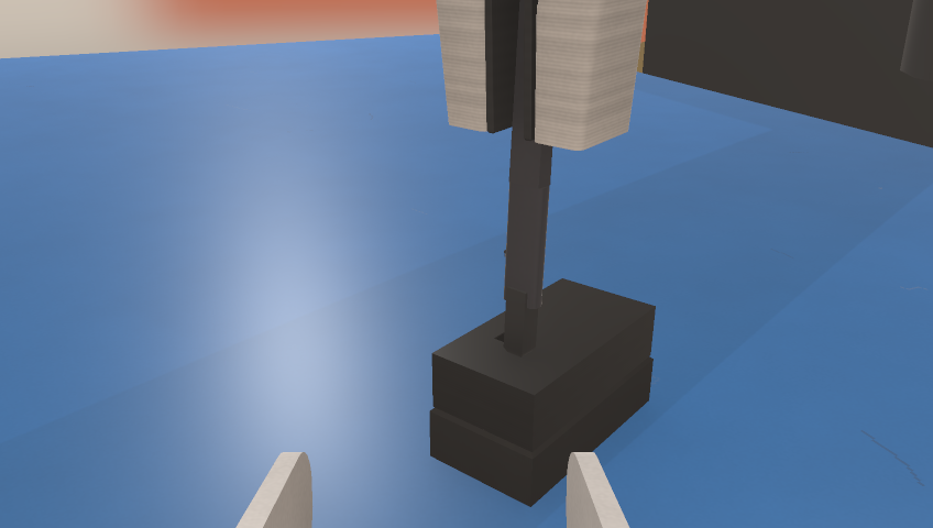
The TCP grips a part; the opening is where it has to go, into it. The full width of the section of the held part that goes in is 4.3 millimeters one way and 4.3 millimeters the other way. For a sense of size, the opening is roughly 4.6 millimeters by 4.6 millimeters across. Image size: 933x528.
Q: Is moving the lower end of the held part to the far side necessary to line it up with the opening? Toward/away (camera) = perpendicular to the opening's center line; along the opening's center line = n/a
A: Yes
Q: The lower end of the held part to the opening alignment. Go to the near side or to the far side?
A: Far side
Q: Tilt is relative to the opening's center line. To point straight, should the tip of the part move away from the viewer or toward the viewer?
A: away
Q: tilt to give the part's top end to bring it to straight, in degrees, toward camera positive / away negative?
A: +2°
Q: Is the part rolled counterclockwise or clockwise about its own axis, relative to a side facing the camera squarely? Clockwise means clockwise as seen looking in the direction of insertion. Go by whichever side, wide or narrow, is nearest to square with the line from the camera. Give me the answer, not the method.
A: Clockwise
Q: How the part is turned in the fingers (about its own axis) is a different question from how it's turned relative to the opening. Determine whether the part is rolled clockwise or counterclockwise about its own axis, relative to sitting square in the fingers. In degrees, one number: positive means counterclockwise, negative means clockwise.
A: 1
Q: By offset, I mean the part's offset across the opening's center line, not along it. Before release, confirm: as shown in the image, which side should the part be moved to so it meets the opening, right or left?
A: Left
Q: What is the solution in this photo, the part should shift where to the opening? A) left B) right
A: A
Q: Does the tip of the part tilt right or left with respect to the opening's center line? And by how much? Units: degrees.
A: 2° left
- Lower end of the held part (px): (519, 351)
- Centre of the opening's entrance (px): (511, 337)
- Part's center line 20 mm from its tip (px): (525, 252)
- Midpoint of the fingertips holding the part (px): (536, 127)
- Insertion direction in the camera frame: [0.00, 0.92, 0.39]
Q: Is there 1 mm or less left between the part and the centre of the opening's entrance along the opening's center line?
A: Yes
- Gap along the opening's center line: 0 mm
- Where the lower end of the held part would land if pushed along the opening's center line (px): (519, 353)
